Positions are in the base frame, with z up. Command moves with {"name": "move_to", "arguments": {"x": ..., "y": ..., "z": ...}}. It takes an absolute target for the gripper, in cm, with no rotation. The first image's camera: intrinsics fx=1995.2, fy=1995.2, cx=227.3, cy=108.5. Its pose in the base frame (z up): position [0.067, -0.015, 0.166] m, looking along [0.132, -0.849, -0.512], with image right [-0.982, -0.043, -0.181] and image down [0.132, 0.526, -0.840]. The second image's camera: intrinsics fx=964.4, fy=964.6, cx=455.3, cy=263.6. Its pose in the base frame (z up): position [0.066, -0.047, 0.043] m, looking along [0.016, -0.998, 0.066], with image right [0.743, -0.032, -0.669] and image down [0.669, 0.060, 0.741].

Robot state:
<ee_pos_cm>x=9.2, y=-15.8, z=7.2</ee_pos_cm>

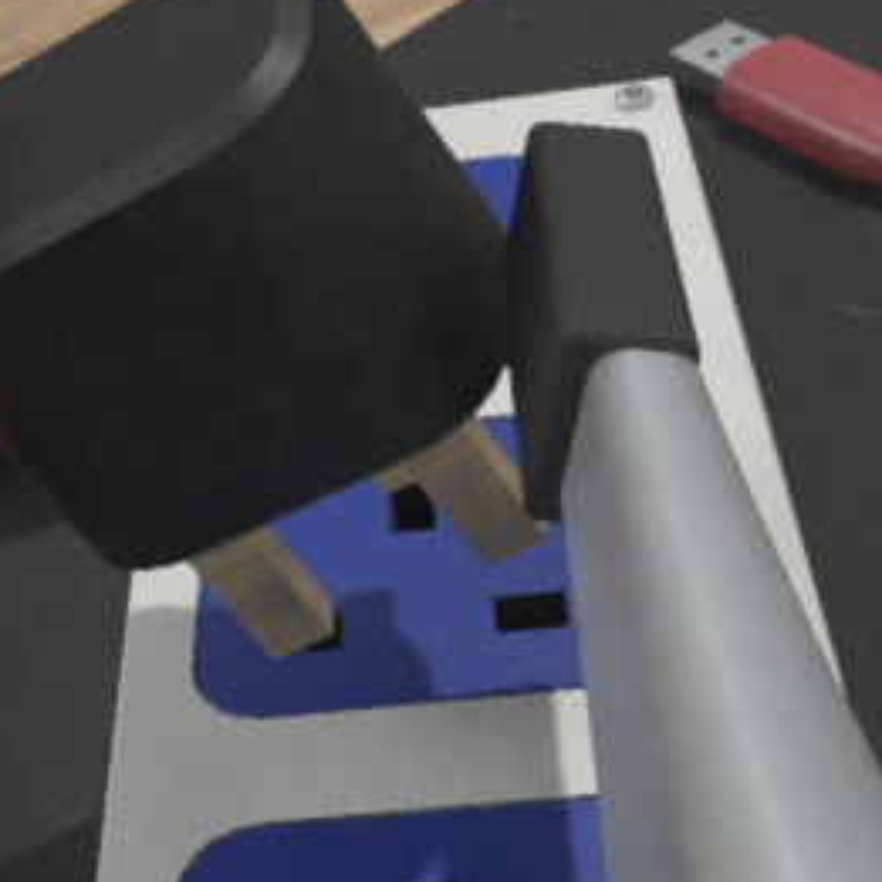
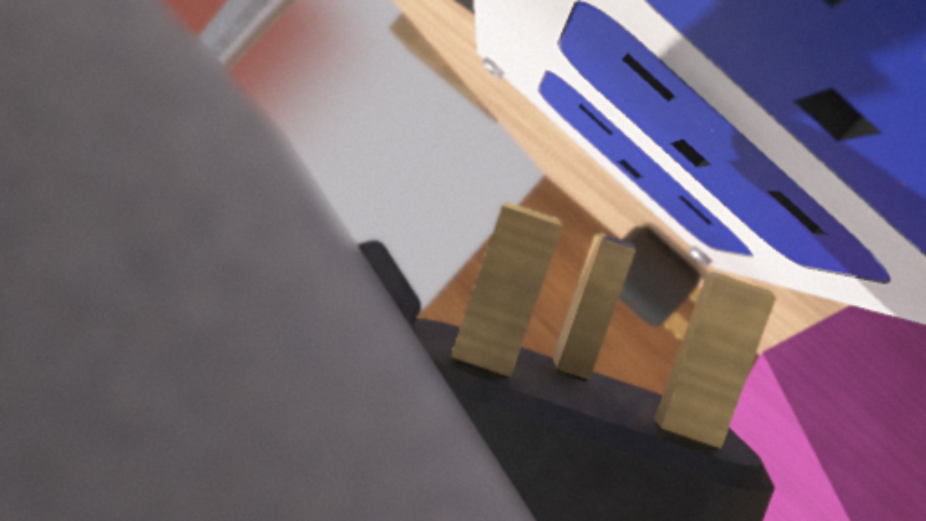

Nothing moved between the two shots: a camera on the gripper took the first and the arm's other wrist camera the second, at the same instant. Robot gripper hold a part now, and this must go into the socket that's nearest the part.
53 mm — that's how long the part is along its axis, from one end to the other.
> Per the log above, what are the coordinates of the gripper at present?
x=9.2, y=-15.8, z=7.2
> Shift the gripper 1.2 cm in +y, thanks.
{"name": "move_to", "arguments": {"x": 9.2, "y": -14.6, "z": 7.2}}
